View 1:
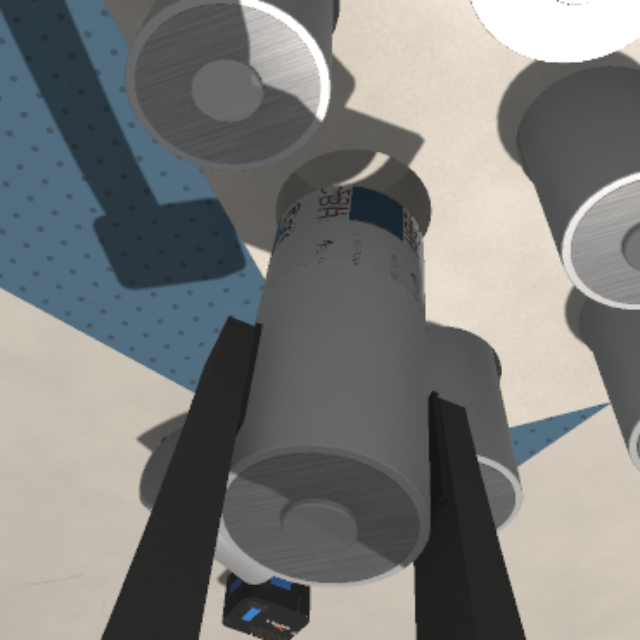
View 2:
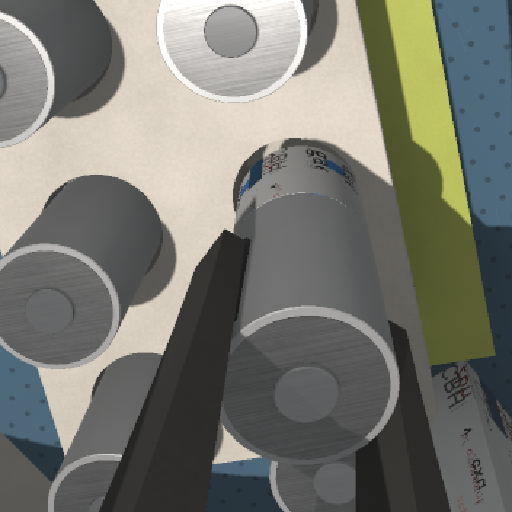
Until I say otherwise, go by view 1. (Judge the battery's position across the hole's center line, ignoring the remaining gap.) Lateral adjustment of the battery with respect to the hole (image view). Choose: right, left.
Right

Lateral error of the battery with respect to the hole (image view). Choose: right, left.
Left

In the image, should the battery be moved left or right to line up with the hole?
Right

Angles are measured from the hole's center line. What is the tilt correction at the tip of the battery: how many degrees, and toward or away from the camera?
2° toward the camera

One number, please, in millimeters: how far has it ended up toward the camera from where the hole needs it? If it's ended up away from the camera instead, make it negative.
-2.9 mm

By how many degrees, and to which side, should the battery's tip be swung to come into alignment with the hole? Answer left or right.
5 degrees, left

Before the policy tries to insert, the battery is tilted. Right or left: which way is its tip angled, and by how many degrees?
Right, 5 degrees
